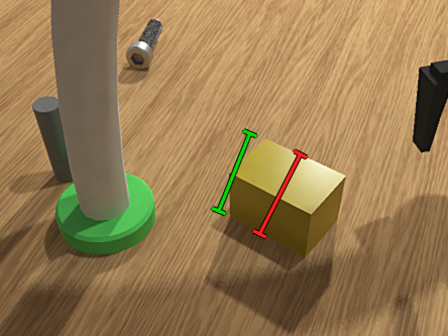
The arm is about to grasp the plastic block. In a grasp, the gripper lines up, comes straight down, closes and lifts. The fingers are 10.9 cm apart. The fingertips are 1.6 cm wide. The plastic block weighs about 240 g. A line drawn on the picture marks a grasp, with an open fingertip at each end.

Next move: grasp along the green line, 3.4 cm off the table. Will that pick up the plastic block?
No
